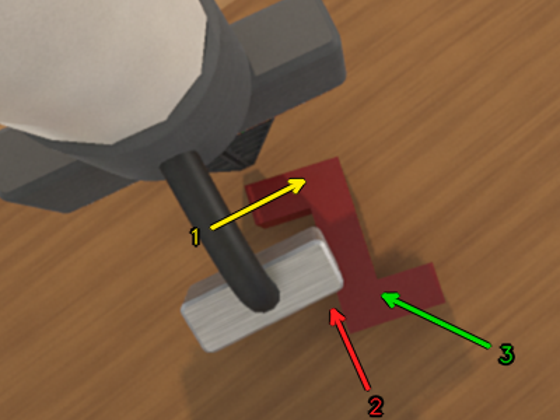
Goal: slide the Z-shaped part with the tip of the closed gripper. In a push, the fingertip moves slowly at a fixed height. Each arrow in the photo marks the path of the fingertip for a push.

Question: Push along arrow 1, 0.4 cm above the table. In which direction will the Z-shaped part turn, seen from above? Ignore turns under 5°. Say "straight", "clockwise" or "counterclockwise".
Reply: clockwise

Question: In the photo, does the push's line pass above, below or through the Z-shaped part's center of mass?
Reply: Above it
